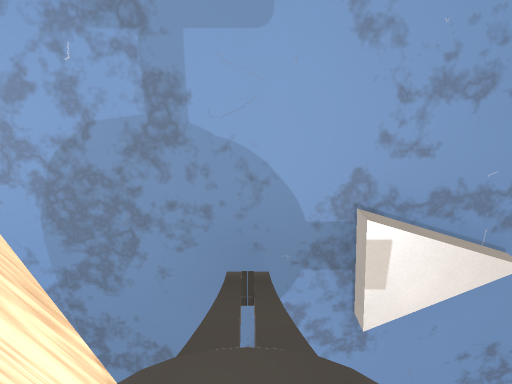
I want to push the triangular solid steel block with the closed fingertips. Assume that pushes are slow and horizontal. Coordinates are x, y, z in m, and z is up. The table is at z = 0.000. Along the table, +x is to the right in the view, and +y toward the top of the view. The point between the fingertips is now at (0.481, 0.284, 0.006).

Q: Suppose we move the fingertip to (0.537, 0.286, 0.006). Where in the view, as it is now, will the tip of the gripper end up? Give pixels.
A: (376, 268)

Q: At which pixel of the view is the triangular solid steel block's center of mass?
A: (412, 267)

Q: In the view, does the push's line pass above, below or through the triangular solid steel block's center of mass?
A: Through it

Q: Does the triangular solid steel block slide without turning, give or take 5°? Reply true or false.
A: true

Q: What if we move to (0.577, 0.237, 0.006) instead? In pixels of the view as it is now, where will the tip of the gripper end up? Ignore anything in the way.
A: (445, 356)

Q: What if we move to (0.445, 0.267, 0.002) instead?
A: (171, 302)
